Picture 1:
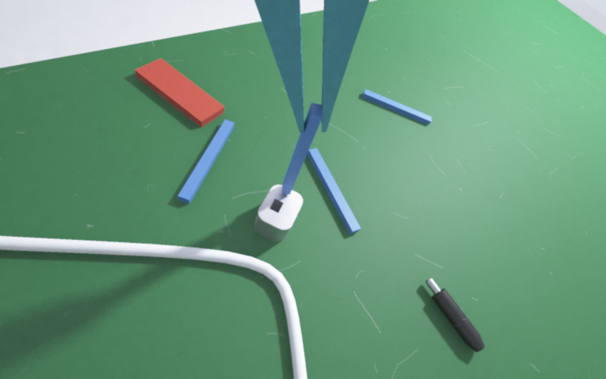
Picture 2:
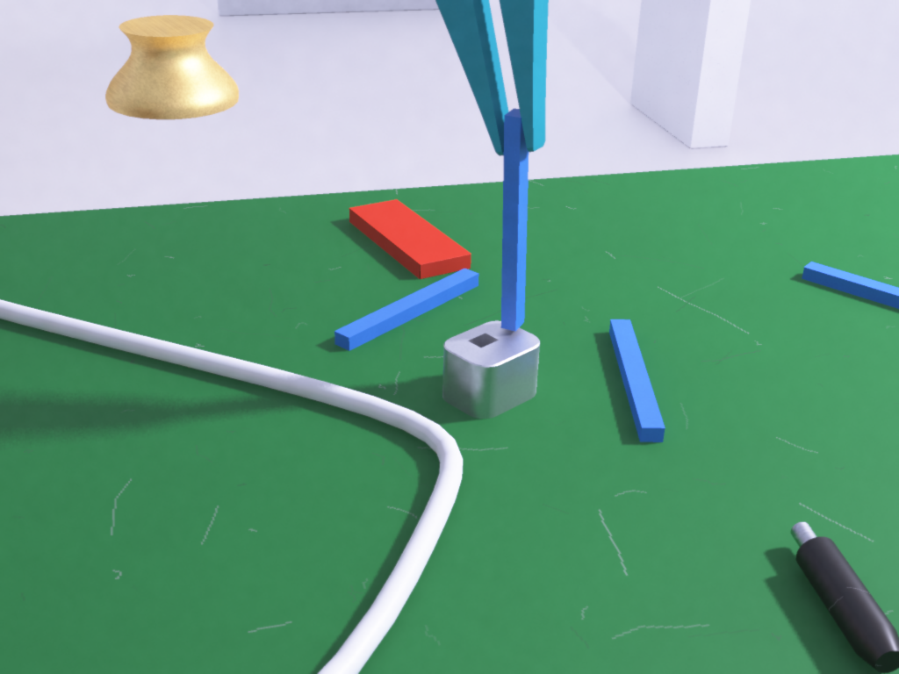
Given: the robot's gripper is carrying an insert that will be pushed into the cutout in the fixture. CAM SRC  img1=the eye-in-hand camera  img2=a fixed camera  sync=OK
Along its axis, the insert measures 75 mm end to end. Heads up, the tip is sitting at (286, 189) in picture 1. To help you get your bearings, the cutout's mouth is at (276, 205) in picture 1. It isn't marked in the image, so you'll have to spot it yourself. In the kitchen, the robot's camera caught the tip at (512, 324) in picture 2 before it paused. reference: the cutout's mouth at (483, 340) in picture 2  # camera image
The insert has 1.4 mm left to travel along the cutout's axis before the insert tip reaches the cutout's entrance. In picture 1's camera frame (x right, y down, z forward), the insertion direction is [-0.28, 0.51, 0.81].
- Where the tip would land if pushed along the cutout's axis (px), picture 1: (285, 190)

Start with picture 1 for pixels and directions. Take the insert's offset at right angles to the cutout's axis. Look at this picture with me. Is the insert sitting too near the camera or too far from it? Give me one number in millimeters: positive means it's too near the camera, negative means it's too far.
-14 mm

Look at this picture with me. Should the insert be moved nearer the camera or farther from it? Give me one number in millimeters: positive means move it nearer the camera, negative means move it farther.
+14 mm
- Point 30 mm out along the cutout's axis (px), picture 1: (286, 180)

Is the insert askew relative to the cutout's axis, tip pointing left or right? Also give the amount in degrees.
Right, 1°
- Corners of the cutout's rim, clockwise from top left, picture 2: (467, 340), (485, 333), (498, 340), (481, 347)

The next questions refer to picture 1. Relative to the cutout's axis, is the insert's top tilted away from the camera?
No
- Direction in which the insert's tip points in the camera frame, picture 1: [-0.26, 0.48, 0.84]
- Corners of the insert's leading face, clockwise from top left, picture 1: (282, 183), (290, 184), (289, 194), (281, 193)

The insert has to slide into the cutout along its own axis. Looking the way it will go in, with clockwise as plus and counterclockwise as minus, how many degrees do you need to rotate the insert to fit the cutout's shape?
+21°

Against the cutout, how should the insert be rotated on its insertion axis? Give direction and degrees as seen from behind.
Clockwise 21°
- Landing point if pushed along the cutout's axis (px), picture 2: (512, 328)
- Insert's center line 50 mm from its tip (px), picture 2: (515, 188)
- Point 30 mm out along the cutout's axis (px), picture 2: (487, 258)
